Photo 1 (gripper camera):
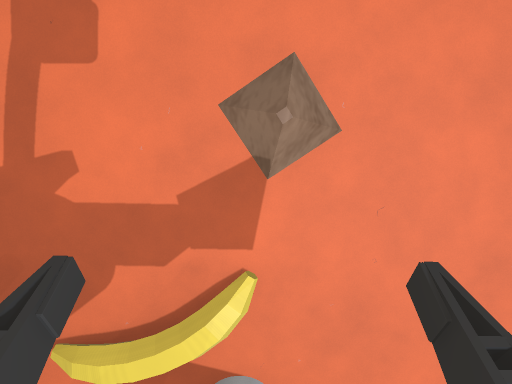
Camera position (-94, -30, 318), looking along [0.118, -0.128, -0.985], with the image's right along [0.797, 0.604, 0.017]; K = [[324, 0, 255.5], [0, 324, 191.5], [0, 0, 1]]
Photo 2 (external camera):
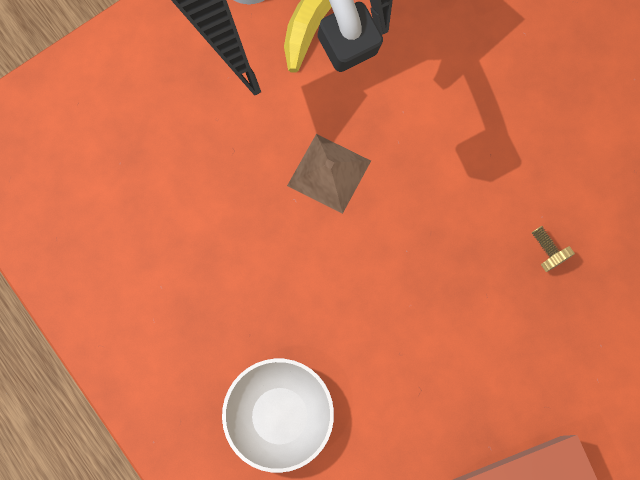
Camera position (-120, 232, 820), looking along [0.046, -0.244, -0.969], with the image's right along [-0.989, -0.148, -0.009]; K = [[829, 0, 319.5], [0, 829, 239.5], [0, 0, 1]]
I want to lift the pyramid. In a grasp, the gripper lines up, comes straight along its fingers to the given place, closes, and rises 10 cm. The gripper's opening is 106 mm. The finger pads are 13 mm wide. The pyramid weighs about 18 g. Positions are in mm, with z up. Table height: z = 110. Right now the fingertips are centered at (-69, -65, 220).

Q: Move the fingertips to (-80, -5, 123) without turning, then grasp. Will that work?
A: No

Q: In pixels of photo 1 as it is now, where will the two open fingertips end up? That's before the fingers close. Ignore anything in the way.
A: (205, 113) and (385, 117)

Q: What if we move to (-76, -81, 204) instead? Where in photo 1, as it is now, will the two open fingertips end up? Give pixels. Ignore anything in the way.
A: (63, 272) and (348, 277)

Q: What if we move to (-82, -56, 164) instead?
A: (127, 191) and (346, 196)

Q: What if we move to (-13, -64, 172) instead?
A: (231, 292) and (447, 295)

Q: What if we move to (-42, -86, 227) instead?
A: (109, 375) and (440, 378)
